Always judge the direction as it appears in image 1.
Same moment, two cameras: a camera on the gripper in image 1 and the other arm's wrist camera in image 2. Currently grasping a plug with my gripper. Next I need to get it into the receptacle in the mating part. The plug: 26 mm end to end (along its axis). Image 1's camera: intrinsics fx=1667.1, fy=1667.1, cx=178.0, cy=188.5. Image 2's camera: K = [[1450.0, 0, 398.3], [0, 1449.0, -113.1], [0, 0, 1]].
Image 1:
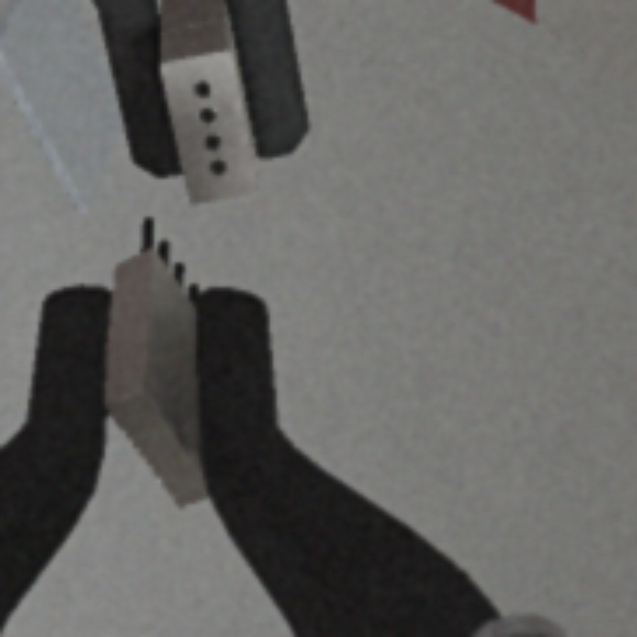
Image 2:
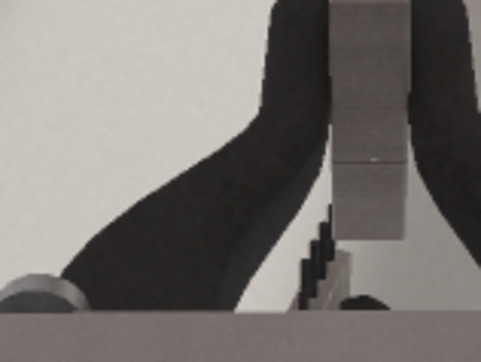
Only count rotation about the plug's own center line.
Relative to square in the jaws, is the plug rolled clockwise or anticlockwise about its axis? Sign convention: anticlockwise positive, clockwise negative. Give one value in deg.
31.2
